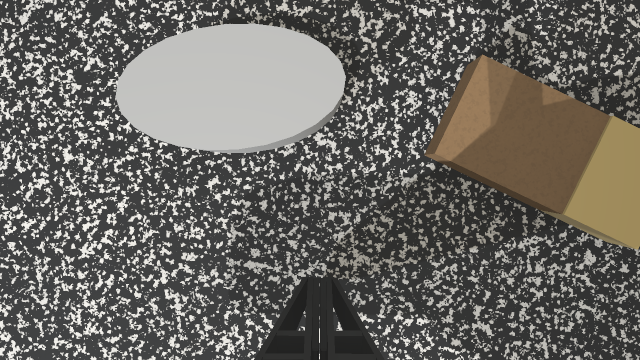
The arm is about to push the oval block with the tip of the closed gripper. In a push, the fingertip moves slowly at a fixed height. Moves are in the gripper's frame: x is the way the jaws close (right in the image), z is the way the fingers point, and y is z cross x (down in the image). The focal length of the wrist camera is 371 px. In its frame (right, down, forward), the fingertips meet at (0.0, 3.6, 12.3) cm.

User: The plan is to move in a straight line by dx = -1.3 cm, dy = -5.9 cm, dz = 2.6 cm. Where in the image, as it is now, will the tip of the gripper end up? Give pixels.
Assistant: (281, 92)

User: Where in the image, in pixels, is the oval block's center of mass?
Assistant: (238, 94)

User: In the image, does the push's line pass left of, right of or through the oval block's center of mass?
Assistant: Right of it

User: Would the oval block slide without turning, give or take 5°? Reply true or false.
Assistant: false

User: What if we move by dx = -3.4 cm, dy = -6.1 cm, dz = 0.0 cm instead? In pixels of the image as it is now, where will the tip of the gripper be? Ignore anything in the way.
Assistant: (189, 106)

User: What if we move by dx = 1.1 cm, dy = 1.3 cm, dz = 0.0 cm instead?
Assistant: (351, 318)
